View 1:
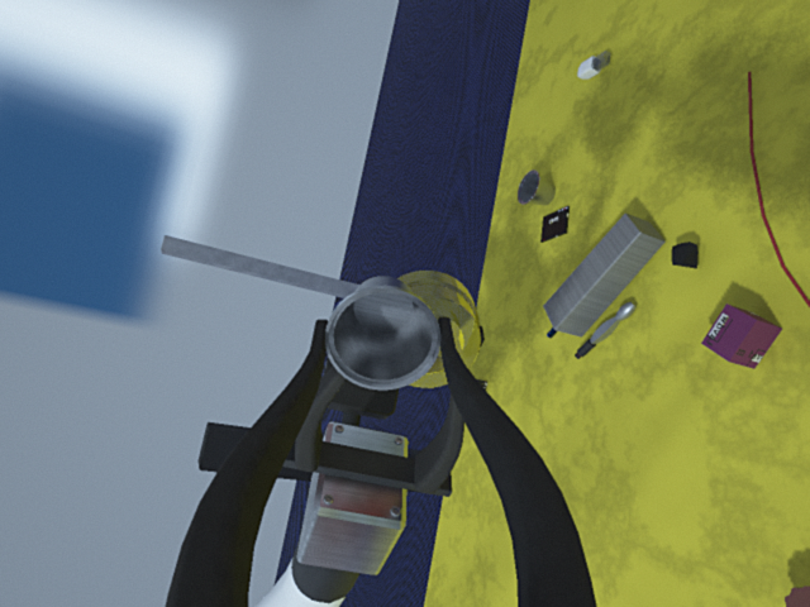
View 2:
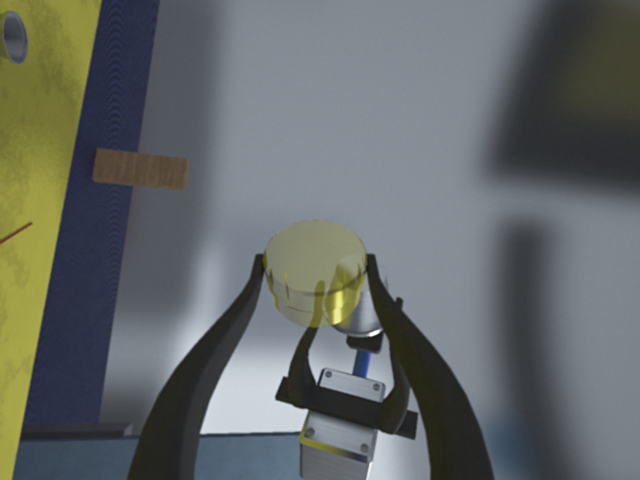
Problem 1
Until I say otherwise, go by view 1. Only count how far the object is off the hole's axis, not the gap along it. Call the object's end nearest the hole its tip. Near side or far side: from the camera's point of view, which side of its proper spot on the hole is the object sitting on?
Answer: Near side

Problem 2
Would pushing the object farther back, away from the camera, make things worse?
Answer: No

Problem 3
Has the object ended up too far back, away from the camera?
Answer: No

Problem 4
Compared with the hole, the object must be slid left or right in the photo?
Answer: Right

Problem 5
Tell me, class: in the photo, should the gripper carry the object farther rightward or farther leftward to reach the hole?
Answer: It should carry it farther rightward.
